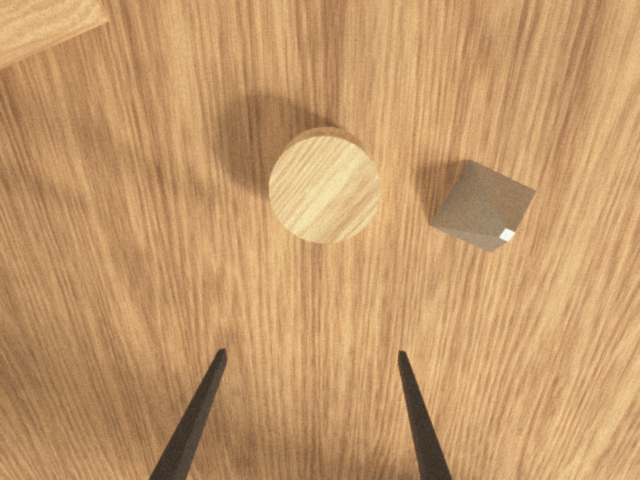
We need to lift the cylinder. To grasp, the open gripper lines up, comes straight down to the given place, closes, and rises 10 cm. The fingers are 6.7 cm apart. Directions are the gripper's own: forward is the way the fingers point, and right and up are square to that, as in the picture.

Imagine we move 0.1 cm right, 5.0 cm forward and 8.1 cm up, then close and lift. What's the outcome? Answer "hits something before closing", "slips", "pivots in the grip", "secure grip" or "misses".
misses

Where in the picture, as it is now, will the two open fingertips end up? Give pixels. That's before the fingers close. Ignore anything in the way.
(234, 123) and (395, 120)
